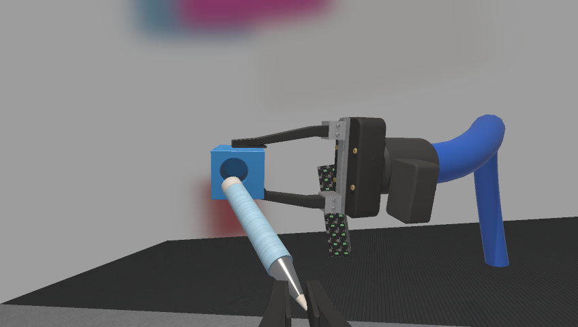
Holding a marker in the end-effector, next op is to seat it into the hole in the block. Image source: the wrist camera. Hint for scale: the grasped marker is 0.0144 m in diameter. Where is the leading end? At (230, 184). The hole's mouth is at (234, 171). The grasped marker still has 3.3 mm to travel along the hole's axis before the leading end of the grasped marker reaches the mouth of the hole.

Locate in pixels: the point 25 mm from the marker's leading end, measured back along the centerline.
(242, 204)
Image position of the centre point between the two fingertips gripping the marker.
(296, 292)
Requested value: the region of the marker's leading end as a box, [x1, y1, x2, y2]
[222, 177, 238, 191]
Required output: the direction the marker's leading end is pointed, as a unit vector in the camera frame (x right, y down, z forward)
[-0.49, -0.47, 0.74]
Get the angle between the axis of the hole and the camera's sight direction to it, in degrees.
10.7
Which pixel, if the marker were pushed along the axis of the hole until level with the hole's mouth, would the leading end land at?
(231, 183)
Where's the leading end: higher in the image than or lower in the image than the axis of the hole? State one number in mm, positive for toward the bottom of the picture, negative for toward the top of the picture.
9
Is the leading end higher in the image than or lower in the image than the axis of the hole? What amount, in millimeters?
9 mm lower
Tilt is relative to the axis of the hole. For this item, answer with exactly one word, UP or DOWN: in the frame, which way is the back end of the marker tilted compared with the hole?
DOWN
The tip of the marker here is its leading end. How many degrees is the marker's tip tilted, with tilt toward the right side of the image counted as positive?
-21.5°
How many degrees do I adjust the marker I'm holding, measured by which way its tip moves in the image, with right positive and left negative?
21.5°
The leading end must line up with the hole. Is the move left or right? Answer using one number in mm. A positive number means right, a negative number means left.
2
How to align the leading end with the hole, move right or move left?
right
